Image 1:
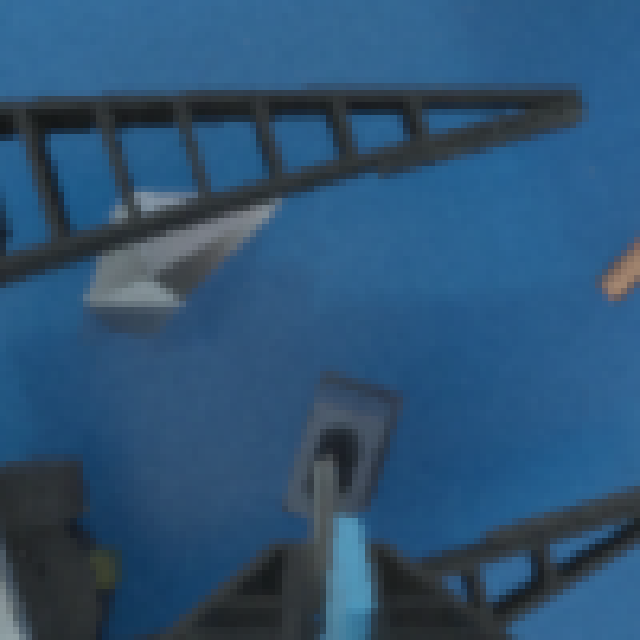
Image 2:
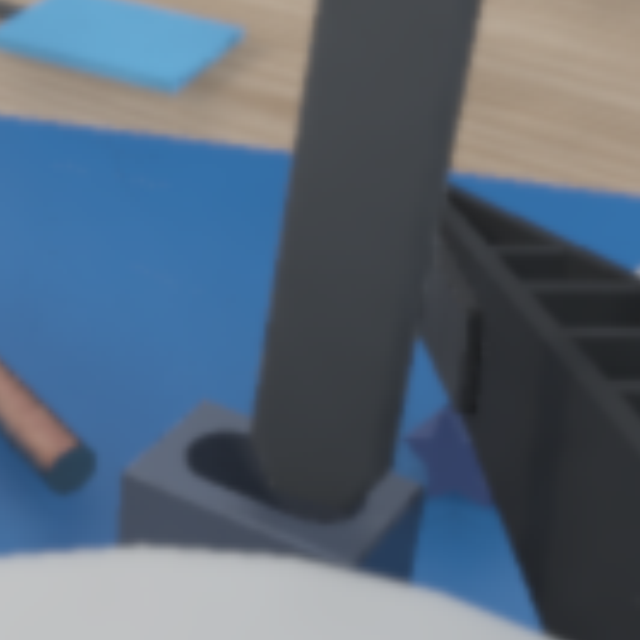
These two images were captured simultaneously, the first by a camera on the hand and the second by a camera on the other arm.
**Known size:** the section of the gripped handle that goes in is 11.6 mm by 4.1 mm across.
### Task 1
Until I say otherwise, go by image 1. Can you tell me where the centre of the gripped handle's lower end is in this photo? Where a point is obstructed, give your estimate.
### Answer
x=323, y=485

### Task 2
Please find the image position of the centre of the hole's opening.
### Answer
x=333, y=466

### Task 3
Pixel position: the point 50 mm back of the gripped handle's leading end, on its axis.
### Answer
x=327, y=544

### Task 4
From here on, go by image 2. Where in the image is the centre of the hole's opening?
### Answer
x=274, y=475

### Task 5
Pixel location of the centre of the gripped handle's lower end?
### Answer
x=312, y=492

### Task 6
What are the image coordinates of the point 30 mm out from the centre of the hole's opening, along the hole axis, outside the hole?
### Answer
x=313, y=142

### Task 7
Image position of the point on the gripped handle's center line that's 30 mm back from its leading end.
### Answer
x=373, y=144

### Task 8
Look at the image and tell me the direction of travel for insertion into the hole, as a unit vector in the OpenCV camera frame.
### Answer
[-0.03, 0.88, 0.47]

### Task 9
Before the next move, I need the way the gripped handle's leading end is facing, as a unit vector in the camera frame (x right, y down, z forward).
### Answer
[-0.08, 0.91, 0.40]

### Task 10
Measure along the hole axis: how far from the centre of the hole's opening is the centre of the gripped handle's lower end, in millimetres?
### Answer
0.3 mm

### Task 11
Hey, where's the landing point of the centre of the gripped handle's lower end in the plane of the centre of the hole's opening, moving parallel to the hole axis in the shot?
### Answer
x=312, y=495

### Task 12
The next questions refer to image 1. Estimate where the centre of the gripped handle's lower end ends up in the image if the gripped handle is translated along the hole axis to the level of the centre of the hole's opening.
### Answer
x=323, y=485

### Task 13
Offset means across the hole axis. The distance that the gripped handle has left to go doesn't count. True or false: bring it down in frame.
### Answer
False

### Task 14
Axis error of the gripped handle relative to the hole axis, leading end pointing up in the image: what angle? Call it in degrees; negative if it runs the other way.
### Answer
1.6

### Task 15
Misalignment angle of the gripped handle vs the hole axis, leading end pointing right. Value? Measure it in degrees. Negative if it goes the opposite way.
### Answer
-5.1

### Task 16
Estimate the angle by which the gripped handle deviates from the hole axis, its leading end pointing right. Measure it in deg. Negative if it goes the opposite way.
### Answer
-5.1

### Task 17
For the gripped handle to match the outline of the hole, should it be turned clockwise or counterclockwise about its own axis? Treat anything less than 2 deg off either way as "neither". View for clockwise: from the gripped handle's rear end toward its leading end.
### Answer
Clockwise

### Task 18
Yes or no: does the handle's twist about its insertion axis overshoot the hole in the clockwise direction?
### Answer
No
